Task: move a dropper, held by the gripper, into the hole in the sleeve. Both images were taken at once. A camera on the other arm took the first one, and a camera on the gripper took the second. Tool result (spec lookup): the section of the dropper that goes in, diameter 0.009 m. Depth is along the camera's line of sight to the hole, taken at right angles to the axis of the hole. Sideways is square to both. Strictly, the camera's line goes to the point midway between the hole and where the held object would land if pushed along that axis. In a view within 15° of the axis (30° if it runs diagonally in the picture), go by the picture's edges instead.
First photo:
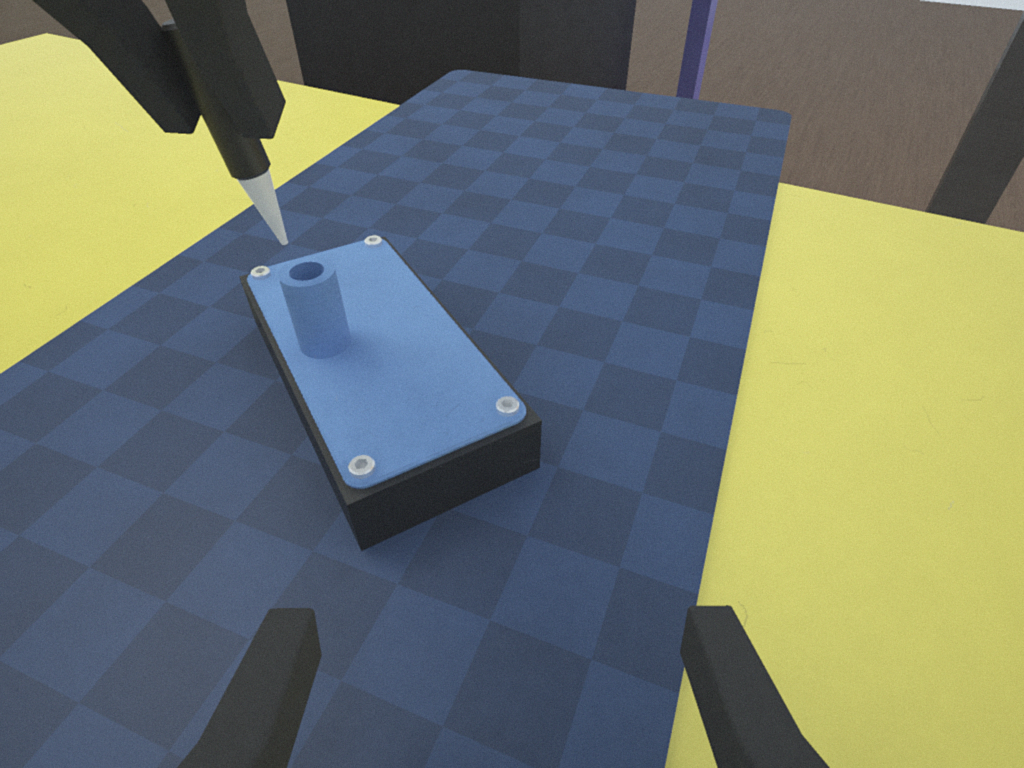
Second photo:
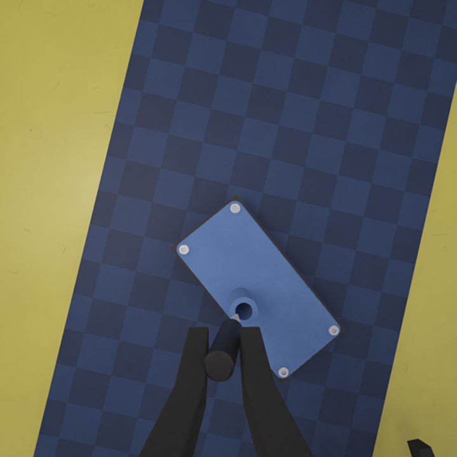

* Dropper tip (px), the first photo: (284, 243)
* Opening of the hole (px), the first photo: (306, 271)
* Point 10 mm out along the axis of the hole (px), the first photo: (298, 241)
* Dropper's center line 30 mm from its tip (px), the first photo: (238, 141)
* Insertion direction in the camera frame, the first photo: [0.00, 0.73, 0.68]
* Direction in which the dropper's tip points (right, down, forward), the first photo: [0.17, 0.73, 0.66]
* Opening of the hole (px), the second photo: (243, 311)
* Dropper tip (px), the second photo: (236, 315)
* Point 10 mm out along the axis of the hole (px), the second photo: (245, 316)
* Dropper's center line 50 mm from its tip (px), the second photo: (222, 356)
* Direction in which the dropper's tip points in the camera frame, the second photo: [0.14, 0.01, 0.99]
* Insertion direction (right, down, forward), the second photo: [-0.03, 0.01, 1.00]
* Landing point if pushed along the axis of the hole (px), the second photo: (235, 310)
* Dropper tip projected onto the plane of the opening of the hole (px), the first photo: (292, 269)
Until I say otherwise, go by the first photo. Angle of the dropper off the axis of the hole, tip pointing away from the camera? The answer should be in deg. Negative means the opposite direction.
-5
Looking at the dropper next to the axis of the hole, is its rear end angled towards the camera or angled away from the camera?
Away
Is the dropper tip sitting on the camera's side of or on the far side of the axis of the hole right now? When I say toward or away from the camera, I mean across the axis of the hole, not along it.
Far side
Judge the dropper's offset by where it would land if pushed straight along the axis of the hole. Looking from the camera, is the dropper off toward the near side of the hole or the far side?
Far side
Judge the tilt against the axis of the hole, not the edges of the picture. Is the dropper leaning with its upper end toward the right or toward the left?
Its upper end is leaning toward the left.
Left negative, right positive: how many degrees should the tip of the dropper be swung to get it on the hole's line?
-8°
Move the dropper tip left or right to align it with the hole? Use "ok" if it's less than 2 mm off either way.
Right
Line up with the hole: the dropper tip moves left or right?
Right
